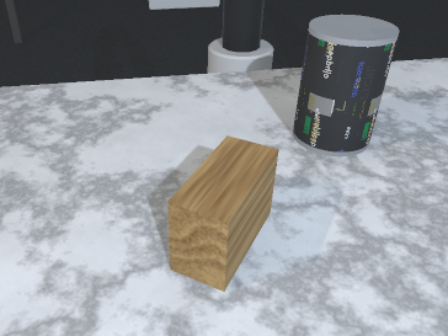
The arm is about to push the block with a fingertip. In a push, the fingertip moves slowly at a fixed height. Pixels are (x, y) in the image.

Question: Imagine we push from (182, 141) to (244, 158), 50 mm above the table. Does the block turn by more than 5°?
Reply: Yes.

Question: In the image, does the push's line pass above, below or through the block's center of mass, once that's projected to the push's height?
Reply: Above it

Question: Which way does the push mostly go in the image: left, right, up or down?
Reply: right
